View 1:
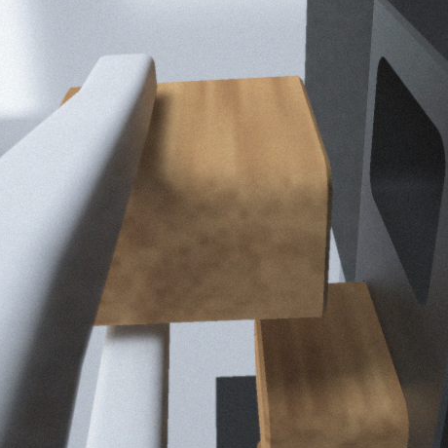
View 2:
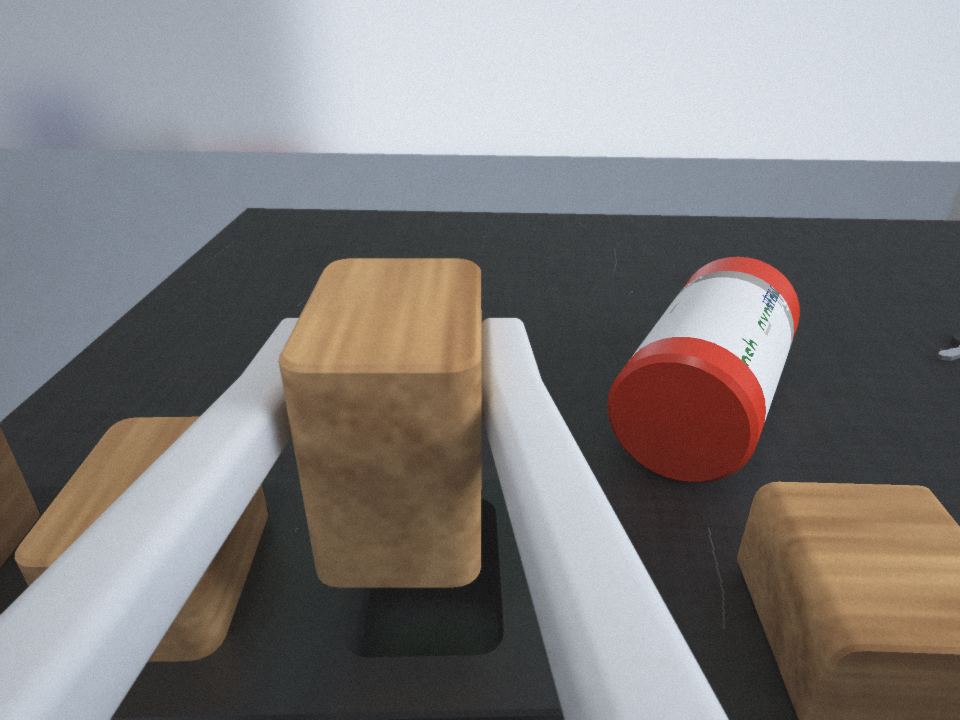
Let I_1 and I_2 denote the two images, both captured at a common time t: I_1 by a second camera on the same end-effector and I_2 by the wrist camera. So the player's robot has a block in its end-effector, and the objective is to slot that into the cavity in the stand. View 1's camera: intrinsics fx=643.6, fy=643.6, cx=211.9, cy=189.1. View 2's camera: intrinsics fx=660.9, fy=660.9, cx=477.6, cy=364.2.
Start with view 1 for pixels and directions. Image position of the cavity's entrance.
(399, 170)
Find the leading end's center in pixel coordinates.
(312, 187)
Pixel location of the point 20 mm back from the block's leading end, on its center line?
(211, 191)
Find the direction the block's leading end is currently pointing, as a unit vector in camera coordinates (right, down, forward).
[1.00, -0.05, -0.03]
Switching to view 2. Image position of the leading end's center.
(407, 507)
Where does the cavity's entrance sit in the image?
(427, 567)
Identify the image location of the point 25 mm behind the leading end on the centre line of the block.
(400, 415)
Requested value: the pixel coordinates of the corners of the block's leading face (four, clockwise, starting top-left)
(354, 446), (476, 446), (476, 586), (317, 586)
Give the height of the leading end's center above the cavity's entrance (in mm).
16.2
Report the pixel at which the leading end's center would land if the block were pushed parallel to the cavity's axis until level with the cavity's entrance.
(411, 559)
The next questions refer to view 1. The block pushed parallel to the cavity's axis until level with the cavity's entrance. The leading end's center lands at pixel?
(394, 183)
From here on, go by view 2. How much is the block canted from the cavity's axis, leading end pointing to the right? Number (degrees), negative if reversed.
0
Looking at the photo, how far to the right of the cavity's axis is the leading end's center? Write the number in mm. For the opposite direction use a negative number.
-3.8
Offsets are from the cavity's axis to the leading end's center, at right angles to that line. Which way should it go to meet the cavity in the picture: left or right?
Right
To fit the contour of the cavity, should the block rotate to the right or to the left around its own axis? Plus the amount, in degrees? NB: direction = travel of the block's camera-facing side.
1 deg right
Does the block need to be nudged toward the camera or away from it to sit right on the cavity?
Toward it
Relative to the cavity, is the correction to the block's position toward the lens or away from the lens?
Toward the lens
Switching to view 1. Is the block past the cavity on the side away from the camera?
Yes
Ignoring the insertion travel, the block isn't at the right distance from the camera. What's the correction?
Bring it closer to the camera.
